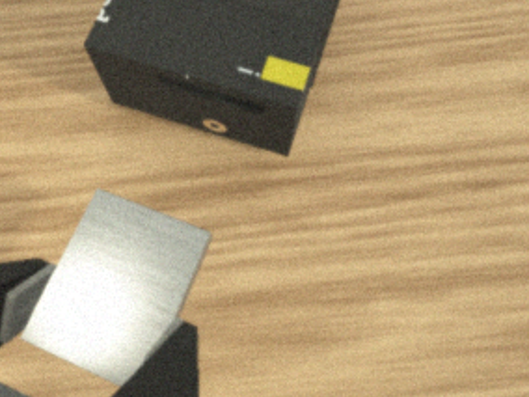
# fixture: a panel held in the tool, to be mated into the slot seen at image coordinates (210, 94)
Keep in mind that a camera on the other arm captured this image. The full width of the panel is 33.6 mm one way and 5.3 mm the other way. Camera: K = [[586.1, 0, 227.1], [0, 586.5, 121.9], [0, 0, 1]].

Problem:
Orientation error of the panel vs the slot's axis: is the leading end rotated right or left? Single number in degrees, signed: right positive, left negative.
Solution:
3

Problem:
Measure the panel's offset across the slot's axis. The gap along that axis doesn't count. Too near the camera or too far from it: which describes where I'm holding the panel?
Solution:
Too near the camera.

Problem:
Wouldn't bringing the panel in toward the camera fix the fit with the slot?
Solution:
No

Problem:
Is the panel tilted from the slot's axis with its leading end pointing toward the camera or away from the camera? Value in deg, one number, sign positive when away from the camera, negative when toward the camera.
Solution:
-1

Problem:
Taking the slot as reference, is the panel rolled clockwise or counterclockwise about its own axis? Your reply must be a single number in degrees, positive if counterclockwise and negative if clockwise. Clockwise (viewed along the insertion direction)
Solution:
4

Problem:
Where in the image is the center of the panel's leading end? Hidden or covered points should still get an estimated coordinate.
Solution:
[154, 212]

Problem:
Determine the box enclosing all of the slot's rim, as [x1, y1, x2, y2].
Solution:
[156, 74, 264, 115]

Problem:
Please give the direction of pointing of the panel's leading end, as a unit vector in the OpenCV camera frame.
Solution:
[0.38, -0.85, 0.36]

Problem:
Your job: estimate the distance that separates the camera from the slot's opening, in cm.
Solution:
18.6 cm

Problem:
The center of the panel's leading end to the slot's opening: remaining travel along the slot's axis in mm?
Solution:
43.6 mm

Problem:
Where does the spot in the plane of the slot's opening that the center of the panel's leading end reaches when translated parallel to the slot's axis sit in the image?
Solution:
[209, 74]

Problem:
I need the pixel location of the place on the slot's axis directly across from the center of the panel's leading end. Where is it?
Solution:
[159, 223]
